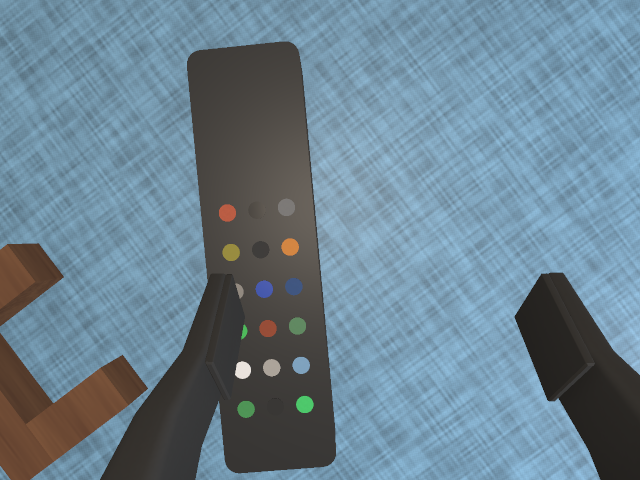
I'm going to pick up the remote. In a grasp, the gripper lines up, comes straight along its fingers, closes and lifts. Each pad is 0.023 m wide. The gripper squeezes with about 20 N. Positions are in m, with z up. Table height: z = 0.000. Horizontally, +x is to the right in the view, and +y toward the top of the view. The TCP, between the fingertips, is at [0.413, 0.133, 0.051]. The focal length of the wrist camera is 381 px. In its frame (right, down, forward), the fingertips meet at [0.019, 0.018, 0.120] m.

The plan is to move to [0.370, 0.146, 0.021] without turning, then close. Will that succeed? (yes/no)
yes

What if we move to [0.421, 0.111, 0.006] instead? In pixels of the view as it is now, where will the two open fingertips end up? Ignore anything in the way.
[284, 329] and [492, 329]

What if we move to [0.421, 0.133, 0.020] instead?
[279, 283] and [506, 282]

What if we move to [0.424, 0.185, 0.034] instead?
[282, 145] and [535, 142]

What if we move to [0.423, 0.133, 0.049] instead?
[271, 295] and [555, 295]

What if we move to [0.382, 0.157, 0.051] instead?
[142, 221] and [426, 219]

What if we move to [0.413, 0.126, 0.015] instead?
[260, 298] and [479, 298]

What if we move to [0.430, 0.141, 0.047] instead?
[294, 268] and [573, 267]
